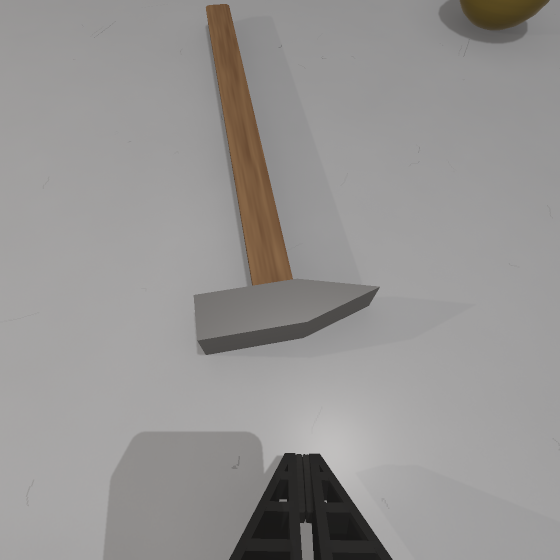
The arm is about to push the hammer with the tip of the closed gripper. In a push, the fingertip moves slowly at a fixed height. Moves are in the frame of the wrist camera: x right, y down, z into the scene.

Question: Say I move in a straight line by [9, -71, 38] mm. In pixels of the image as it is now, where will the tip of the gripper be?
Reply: [315, 263]

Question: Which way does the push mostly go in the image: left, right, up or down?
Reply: up

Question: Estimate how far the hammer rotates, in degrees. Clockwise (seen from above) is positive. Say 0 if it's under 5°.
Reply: -18

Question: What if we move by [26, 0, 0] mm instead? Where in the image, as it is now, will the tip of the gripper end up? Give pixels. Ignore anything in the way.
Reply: [376, 459]

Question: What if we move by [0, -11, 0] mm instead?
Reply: [301, 428]

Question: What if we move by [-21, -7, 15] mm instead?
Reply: [247, 421]
